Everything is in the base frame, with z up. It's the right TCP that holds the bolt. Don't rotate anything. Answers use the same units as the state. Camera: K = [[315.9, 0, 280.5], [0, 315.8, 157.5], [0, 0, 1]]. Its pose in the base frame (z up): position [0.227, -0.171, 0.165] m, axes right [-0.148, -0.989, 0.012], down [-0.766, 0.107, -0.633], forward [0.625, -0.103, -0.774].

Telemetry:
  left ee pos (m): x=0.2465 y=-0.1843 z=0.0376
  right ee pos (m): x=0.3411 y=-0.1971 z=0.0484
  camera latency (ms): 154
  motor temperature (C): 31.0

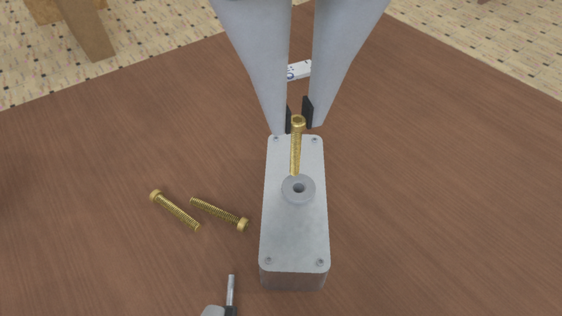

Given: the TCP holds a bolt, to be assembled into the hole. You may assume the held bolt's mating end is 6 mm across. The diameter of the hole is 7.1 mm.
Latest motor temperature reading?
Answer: 31.0 C
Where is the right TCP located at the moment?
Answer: x=0.3411 y=-0.1971 z=0.0484
